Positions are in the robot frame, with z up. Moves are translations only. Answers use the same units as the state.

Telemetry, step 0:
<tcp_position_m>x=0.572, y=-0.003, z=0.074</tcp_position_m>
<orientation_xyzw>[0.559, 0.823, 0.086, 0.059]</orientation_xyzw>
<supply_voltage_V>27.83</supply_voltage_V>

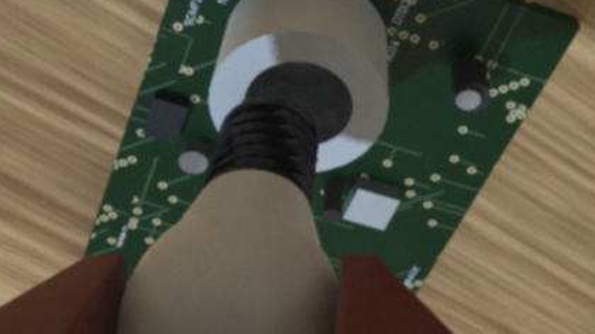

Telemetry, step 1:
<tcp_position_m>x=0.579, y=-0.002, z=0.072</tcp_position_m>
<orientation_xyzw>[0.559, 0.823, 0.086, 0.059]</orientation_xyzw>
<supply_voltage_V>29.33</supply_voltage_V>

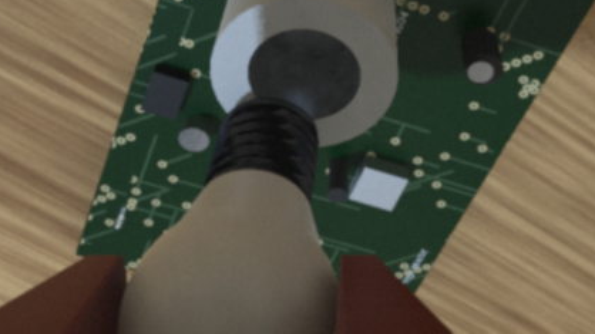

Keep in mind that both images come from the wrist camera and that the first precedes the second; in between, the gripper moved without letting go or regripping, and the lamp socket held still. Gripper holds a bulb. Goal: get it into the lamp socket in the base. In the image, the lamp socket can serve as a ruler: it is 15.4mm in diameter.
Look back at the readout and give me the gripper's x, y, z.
x=0.579, y=-0.002, z=0.072
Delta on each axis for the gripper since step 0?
x=0.007, y=0.001, z=-0.002
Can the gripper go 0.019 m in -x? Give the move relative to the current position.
x=-0.019, y=0.000, z=0.000
